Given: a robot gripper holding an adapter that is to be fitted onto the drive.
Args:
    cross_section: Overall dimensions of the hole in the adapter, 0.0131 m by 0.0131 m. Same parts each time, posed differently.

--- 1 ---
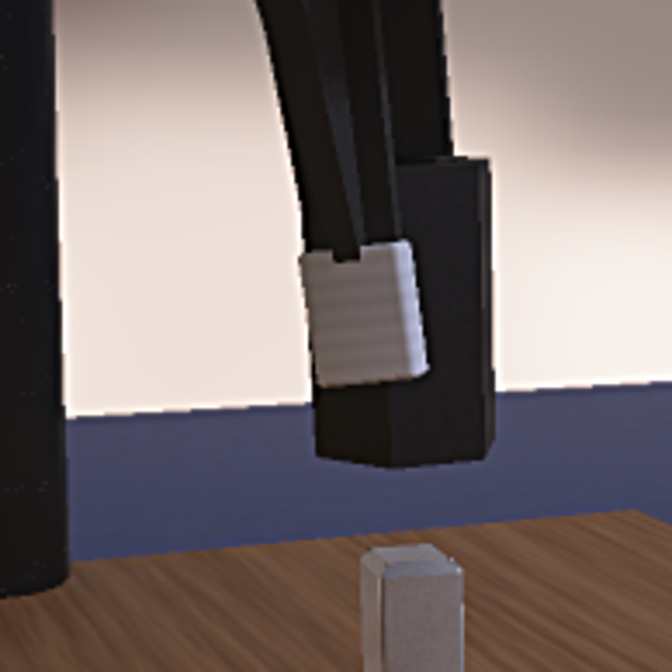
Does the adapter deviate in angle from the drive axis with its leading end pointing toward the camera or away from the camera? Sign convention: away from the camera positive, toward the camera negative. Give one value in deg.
1

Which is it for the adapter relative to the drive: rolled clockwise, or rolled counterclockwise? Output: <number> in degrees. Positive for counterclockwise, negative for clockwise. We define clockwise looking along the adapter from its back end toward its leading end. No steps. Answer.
35

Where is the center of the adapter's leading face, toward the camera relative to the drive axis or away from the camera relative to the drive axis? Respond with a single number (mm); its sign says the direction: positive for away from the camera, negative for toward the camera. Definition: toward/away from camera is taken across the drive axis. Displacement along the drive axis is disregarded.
0.0

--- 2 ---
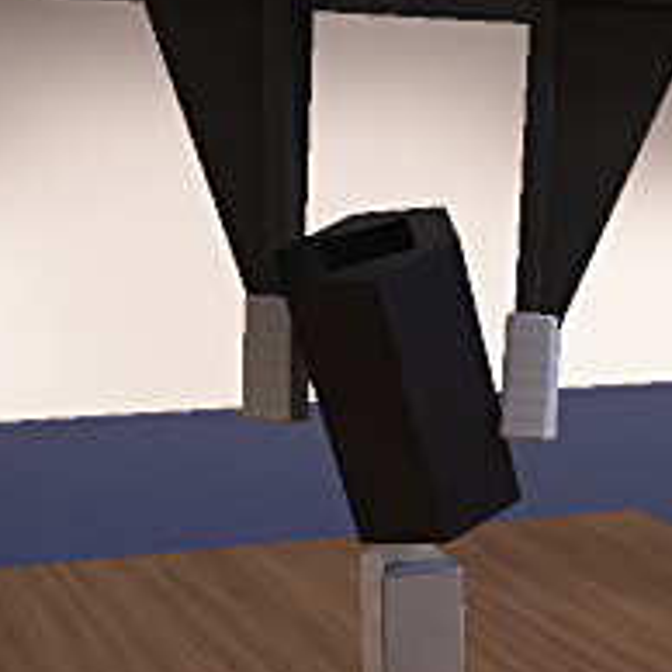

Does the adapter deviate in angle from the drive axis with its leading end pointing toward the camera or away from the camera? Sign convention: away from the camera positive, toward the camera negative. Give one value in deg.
15

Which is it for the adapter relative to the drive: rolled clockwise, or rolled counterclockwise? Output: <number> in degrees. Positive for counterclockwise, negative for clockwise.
-11

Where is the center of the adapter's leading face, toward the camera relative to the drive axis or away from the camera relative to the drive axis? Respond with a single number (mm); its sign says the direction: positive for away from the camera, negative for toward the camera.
1.0

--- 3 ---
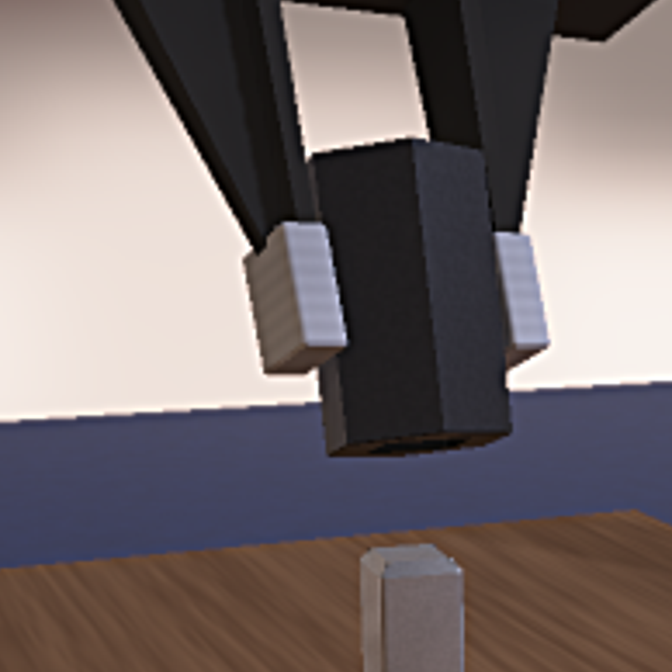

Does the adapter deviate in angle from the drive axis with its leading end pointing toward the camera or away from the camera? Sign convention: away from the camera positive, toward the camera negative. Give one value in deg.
-16

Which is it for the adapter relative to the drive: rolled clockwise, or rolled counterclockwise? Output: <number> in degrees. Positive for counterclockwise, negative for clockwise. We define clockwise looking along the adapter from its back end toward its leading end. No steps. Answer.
-1

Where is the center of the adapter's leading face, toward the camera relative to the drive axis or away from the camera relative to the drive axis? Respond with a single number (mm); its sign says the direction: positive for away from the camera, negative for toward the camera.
-1.5

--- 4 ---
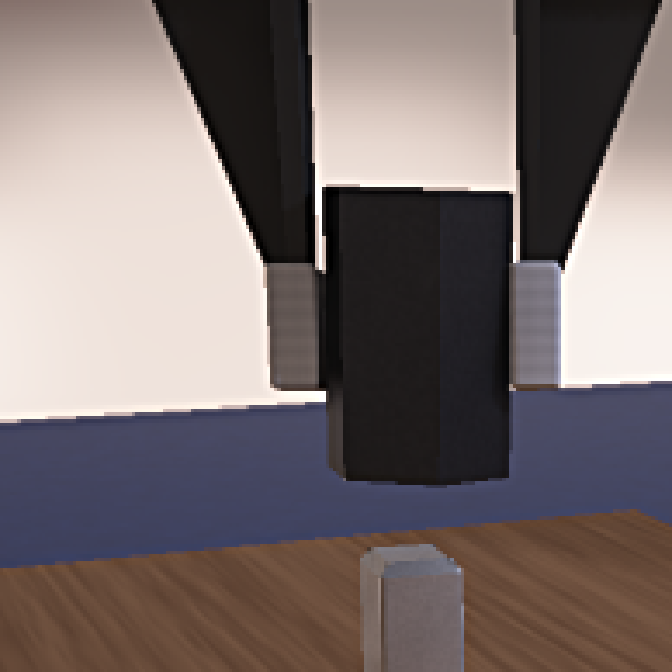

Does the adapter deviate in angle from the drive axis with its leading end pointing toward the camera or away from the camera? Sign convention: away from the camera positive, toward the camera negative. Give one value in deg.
-3

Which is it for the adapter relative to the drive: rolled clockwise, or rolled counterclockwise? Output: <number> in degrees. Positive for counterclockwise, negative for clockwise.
-4

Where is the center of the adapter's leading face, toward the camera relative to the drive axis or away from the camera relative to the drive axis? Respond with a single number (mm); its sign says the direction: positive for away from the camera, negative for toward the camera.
1.3

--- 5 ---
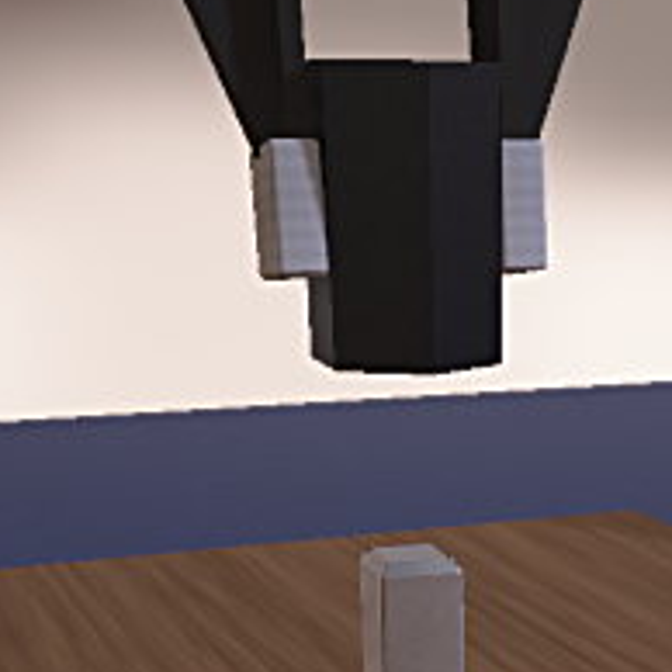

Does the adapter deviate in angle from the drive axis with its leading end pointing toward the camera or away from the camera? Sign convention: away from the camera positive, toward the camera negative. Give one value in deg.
0

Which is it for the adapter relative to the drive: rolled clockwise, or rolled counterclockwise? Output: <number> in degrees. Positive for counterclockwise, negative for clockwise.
0

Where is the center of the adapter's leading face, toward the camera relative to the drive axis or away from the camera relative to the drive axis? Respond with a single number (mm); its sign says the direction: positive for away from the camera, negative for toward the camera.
0.0

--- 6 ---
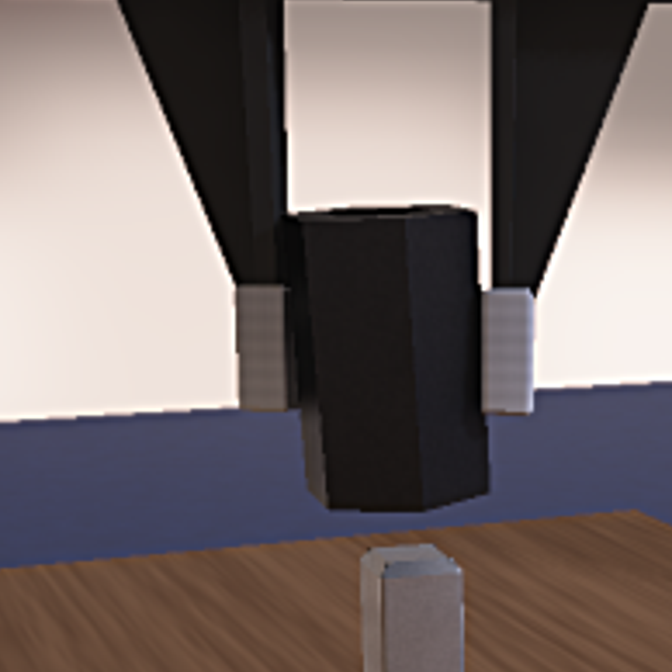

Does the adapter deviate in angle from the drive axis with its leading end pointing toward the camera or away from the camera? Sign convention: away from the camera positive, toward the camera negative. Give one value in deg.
0

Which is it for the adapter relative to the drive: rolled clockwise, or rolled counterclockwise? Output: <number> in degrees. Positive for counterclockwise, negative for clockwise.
-1

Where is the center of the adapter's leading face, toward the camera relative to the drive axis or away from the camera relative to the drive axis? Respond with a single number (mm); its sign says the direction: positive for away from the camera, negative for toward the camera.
1.2
